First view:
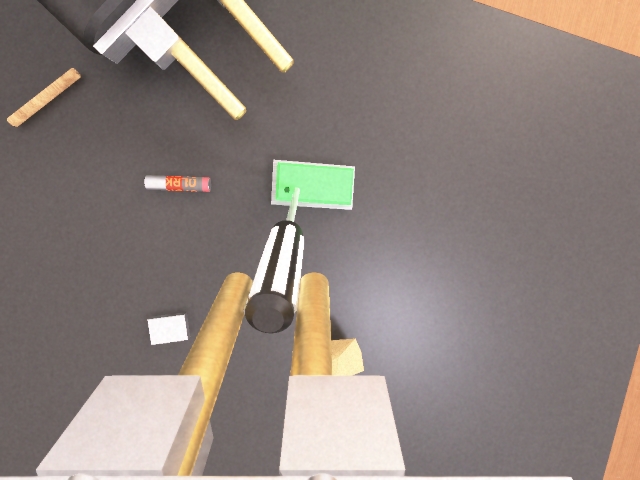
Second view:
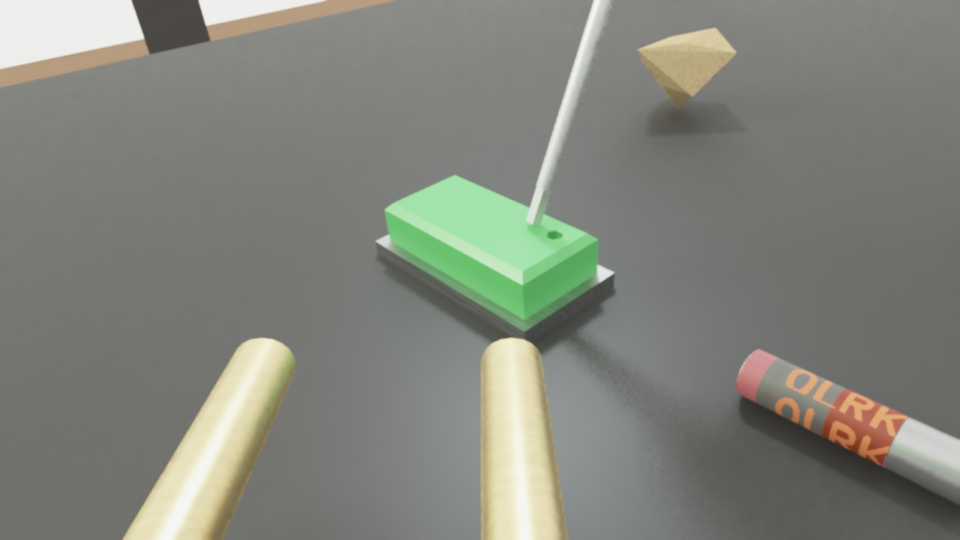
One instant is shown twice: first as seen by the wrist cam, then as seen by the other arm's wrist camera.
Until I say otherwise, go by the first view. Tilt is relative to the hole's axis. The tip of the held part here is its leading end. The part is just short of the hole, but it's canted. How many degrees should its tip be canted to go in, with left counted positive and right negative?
+7°
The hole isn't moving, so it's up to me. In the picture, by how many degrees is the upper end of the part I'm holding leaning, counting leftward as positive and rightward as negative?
7°
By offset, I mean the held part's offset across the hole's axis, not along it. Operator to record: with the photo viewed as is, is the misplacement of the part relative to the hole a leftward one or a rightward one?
Rightward
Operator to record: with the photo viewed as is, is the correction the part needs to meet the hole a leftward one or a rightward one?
Leftward
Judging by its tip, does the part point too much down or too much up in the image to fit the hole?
up
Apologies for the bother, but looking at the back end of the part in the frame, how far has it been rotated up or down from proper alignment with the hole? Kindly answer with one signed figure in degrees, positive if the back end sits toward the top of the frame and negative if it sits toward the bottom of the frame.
-21°
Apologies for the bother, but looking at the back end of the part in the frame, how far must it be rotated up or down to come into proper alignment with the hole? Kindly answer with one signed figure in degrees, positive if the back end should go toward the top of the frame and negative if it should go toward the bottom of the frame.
+21°
